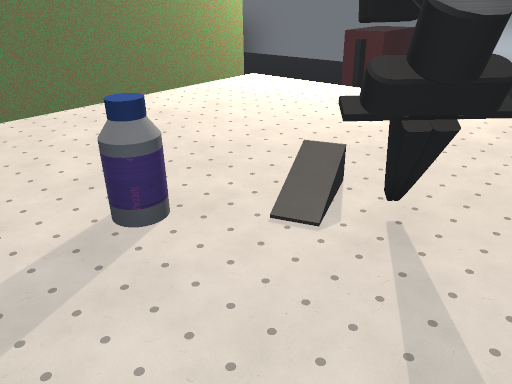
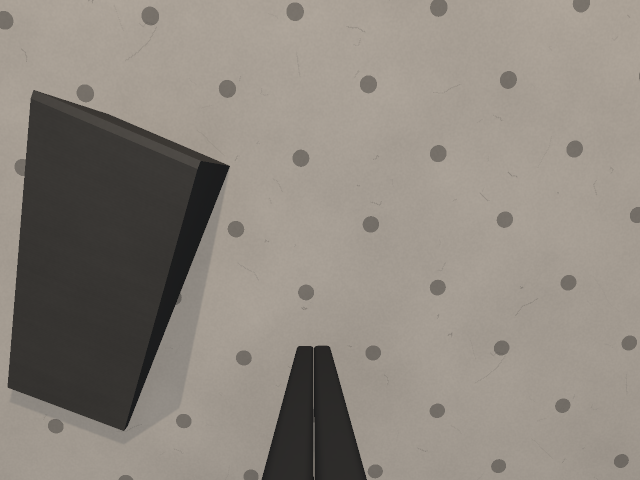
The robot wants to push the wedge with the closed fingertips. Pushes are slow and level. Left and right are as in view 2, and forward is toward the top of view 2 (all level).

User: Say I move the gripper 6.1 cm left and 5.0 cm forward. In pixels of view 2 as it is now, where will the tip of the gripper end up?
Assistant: [99, 191]

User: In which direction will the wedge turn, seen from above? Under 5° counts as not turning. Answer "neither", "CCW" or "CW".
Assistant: CCW

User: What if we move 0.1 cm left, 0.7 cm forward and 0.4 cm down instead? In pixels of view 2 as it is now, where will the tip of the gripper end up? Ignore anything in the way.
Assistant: [311, 329]
